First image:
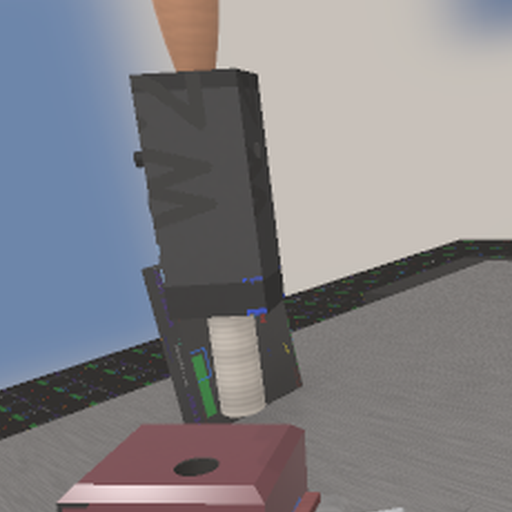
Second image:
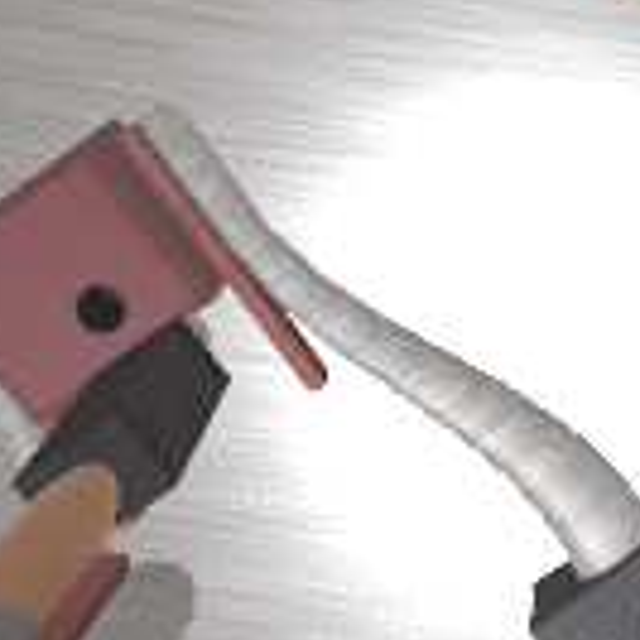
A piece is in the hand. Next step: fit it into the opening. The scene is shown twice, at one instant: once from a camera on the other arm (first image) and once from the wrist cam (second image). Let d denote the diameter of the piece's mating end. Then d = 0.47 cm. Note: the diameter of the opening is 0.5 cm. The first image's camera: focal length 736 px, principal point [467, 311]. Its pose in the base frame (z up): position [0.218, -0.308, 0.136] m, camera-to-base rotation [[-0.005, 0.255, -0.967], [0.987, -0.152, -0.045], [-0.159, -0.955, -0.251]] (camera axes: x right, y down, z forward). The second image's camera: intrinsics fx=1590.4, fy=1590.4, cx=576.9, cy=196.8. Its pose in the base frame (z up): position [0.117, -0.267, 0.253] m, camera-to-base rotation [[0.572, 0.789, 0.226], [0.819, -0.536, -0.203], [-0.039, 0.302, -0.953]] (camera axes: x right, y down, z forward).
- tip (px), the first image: [243, 409]
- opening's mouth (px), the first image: [196, 466]
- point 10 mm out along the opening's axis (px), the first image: [189, 389]
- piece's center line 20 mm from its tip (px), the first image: [218, 230]
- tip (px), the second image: [187, 336]
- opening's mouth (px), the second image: [101, 309]
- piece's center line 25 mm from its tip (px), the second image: [126, 433]
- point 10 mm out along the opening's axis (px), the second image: [79, 336]
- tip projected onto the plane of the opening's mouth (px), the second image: [202, 309]
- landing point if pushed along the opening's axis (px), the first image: [250, 490]
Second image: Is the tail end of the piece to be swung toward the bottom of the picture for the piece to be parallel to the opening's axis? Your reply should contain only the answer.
no
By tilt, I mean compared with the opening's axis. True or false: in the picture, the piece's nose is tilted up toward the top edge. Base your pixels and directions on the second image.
True
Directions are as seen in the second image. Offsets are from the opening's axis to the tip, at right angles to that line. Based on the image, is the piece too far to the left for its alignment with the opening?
No
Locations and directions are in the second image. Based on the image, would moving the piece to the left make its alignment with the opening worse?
No
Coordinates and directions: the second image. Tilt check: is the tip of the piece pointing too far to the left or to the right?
right
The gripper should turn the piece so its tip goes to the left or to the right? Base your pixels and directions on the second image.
So the tip goes to the left.
